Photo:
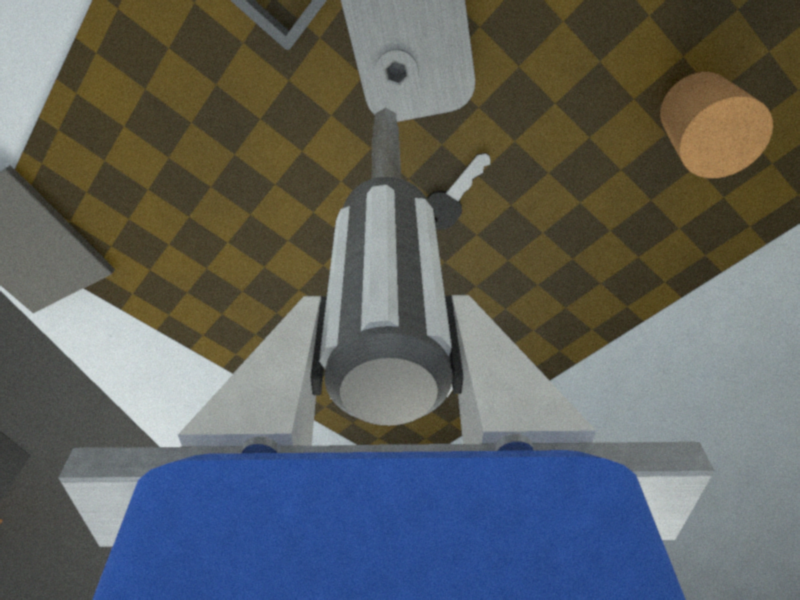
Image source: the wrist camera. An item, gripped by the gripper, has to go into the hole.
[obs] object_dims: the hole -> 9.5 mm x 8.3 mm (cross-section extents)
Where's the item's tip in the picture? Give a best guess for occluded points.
(385, 119)
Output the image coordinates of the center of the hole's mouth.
(396, 73)
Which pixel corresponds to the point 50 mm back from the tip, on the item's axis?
(386, 184)
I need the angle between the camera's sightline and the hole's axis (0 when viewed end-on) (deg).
18°
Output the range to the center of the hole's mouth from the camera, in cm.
27.6 cm
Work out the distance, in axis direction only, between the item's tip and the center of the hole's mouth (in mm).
58.6 mm
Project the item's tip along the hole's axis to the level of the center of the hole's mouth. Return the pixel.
(395, 66)
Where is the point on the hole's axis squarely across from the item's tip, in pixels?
(386, 126)
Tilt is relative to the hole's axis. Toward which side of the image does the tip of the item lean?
Left
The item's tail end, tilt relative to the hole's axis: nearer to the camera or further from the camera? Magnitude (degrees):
nearer, 1°
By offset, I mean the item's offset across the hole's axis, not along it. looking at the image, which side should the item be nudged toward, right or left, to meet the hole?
right
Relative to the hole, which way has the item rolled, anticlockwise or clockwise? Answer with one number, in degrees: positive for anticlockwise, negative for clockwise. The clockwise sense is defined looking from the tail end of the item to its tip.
-12
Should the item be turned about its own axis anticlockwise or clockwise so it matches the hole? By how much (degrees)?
anticlockwise, 12°
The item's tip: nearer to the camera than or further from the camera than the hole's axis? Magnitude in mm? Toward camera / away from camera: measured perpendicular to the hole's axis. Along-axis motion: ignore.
nearer, 2.5 mm
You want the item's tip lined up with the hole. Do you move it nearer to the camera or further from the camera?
further
